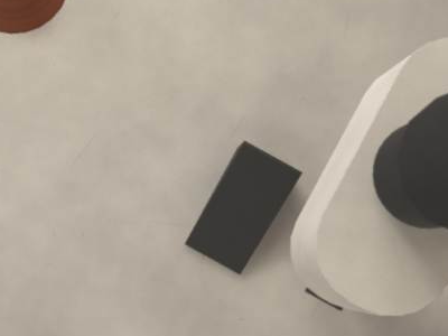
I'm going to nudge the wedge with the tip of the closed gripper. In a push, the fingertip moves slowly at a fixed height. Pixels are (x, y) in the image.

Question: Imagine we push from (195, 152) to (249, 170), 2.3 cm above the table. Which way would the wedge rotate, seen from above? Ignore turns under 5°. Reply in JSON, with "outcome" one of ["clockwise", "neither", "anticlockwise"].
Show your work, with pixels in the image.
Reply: In the image, it goes mostly right.
The center of mass is at (248, 196).
The push's line passes above the center of mass.
Pushing right, above the center of mass, turns it clockwise.
Answer: {"outcome": "clockwise"}
